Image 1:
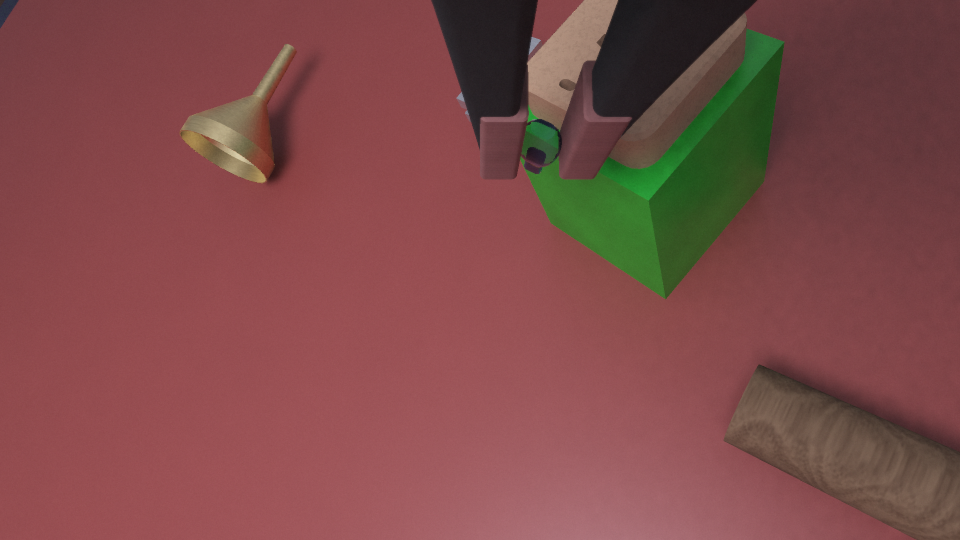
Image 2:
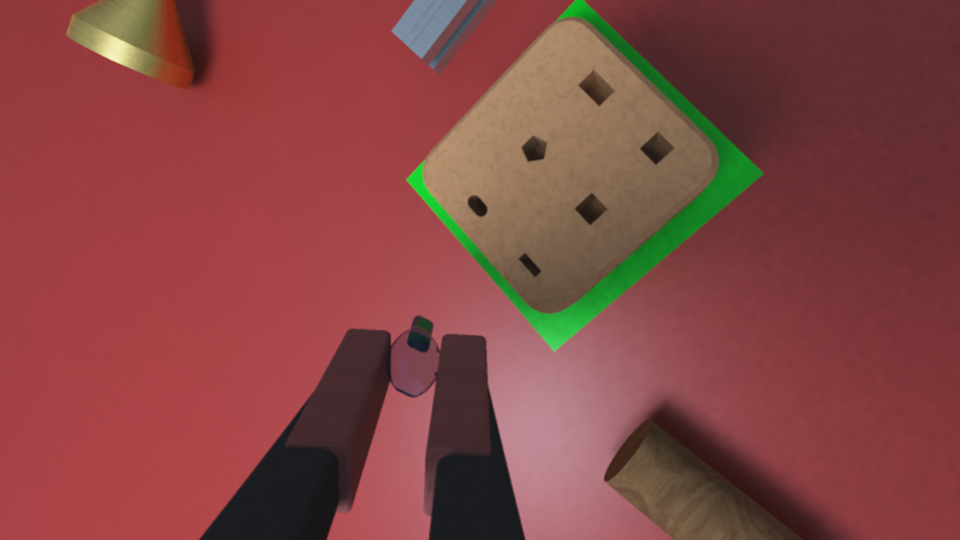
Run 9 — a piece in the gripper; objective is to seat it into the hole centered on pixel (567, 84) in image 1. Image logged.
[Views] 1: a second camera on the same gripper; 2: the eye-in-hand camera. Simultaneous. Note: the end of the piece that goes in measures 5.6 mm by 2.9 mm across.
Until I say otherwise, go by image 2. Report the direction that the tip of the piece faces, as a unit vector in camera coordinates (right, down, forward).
[-0.01, -0.33, 0.94]
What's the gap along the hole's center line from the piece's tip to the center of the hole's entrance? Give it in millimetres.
2.2 mm
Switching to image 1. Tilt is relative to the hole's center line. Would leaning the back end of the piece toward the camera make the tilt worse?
Yes
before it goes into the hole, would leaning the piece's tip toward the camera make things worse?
no
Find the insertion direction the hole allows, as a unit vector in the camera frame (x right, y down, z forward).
[0.33, 0.40, 0.85]
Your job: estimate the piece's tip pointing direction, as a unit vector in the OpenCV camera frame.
[0.00, 0.15, 0.99]
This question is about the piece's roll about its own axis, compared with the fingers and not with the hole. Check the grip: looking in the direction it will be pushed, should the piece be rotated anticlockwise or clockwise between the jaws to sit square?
It should be rotated anticlockwise between the jaws.
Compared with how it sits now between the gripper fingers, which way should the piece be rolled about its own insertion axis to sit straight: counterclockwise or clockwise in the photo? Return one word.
counterclockwise
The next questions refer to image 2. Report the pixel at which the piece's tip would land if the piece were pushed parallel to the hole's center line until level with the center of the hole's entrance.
(426, 321)
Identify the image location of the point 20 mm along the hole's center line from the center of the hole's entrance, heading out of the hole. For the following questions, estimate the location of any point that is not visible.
(448, 196)
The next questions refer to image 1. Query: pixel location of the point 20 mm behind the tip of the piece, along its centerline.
(539, 144)
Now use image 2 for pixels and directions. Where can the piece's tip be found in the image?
(423, 322)
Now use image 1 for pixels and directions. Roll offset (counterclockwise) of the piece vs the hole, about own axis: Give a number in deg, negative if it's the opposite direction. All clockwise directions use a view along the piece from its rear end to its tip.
16
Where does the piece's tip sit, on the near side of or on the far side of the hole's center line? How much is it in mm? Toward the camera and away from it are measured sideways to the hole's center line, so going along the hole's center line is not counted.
27.3 mm to the near side
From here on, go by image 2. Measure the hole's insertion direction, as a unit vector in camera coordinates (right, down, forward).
[0.30, -0.03, 0.95]
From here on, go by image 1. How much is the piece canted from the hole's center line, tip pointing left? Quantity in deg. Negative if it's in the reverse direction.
14
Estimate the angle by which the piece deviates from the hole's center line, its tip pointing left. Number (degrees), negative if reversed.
14
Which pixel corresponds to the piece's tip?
(532, 167)
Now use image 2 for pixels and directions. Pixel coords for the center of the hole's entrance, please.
(477, 205)
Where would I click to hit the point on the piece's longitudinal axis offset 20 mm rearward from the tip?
(414, 360)
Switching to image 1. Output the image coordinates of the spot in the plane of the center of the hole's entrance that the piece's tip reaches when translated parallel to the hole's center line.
(534, 171)
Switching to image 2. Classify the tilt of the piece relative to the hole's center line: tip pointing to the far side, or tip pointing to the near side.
far side
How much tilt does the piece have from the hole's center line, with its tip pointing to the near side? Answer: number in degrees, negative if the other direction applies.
-18
